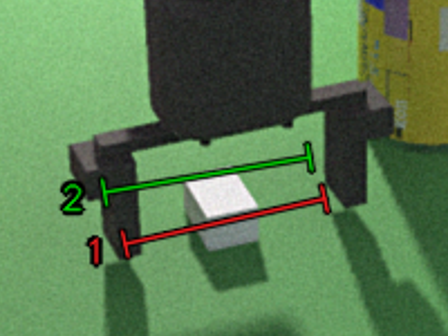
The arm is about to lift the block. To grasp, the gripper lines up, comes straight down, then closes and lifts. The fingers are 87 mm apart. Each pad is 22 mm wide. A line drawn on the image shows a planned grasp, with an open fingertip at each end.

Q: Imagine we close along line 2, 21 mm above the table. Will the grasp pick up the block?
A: No.
